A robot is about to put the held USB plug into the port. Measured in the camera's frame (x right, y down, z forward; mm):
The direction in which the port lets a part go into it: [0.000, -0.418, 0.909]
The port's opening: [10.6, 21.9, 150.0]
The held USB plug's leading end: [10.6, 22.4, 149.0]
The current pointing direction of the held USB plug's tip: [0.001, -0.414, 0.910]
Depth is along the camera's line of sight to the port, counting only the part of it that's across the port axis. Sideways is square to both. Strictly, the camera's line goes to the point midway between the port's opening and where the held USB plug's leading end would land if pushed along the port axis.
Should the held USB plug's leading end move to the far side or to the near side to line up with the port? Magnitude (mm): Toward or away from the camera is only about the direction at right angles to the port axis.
0 mm
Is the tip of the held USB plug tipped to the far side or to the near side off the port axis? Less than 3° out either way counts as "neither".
neither
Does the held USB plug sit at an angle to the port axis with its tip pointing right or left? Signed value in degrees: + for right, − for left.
0
